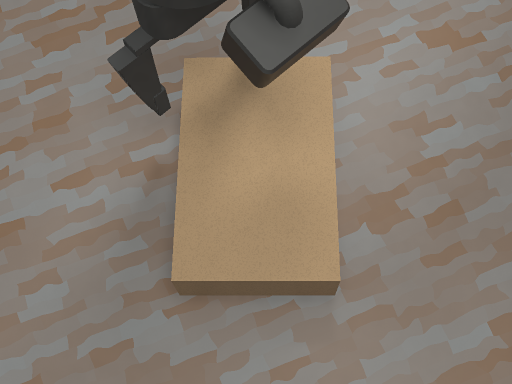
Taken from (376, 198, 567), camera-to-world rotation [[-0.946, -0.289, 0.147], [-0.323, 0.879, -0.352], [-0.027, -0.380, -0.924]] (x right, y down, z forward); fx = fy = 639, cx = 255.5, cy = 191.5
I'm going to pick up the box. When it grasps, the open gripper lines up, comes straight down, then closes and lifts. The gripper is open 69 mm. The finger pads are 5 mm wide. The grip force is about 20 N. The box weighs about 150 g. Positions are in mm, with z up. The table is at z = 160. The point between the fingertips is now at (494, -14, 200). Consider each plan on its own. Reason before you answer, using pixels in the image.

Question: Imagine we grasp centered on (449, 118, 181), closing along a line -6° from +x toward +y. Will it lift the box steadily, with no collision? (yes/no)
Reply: Open fingertips: (154, 259) and (254, 305)
Their height above the table: 21 mm
Way in: clear.
The fingers overlap it by 17 mm from their tips.
They meet a corner or a slope.
That's too steep for friction to hold.
Answer: no

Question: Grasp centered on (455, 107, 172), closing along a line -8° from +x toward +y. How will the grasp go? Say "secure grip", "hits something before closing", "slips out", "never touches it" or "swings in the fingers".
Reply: Open fingertips: (155, 244) and (250, 291)
Their height above the table: 12 mm
Way in: a finger hits the box at (261, 280).
Answer: hits something before closing
